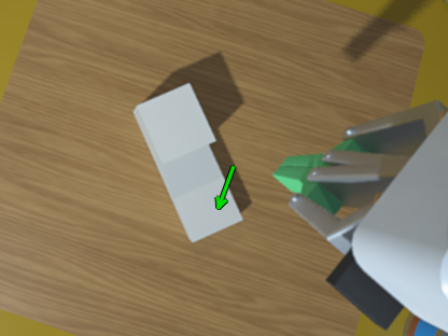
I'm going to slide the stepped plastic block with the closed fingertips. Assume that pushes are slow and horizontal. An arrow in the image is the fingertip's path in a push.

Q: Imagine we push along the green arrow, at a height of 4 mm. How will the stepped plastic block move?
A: It slides, and turns clockwise by about 15° (seen from above).
